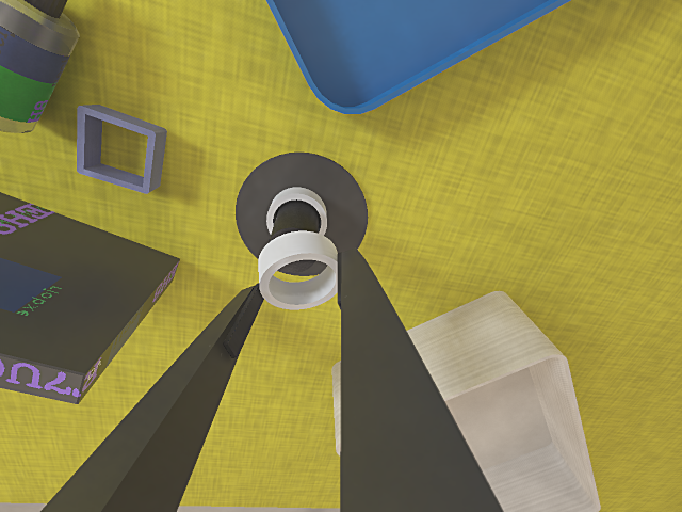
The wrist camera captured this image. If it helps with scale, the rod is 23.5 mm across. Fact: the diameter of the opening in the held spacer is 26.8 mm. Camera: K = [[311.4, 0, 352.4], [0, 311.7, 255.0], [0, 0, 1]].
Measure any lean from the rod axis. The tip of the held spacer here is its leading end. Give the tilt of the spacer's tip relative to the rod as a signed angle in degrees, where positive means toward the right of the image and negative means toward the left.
-12°

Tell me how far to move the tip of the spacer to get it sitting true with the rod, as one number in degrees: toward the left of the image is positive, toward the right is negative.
-12°

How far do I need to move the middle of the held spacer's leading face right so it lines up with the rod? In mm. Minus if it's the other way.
-3.3

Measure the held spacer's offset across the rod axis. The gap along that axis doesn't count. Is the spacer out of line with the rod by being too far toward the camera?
Yes

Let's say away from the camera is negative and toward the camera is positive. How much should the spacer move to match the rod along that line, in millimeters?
-1.7 mm

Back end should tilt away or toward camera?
toward

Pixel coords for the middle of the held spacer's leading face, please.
[299, 261]

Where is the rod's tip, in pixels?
[292, 251]

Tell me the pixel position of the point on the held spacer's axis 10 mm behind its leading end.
[302, 278]

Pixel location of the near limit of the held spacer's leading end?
[305, 230]

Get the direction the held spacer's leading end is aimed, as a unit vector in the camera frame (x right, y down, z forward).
[-0.25, -0.68, 0.69]

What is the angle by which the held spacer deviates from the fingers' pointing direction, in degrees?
27

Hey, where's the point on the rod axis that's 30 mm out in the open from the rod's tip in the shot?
[287, 287]

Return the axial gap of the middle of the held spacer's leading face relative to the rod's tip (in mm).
11.8

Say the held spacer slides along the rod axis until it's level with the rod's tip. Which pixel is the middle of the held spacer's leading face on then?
[300, 248]

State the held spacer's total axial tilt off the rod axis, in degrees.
19
